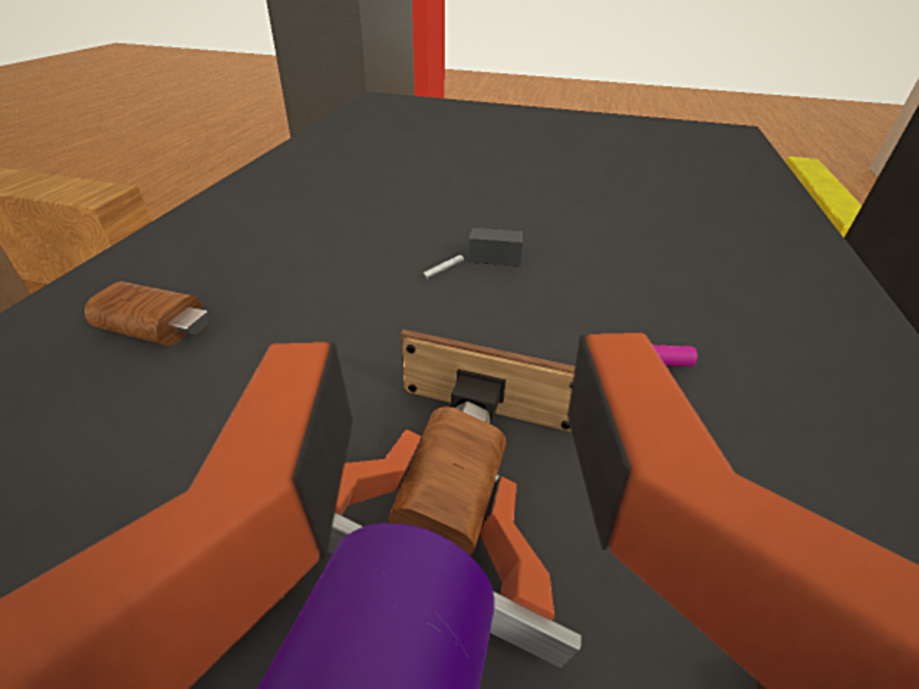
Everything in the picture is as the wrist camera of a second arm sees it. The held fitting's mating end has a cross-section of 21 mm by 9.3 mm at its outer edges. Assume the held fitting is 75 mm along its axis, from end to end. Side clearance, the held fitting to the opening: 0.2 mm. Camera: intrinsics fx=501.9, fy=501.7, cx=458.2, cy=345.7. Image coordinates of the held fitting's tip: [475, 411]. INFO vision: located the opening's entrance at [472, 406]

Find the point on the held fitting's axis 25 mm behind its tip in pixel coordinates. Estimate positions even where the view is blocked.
[462, 446]
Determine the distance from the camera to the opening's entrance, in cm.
27.6 cm
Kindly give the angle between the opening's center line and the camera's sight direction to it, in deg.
48°
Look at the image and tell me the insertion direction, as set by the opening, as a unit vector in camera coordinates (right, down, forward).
[0.30, -0.60, 0.74]
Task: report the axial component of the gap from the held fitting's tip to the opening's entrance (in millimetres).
3 mm
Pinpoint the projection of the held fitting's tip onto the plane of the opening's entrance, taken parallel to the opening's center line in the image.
[476, 408]
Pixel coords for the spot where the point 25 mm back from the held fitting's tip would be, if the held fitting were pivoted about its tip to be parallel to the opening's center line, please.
[461, 445]
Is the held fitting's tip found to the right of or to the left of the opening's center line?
Right
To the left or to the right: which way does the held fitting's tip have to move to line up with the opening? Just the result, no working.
Left
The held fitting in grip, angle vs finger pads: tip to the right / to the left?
Left
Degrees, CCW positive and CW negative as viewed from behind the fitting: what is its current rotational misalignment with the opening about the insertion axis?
-18°
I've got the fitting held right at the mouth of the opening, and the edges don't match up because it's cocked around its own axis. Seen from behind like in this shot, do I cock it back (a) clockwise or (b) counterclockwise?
b
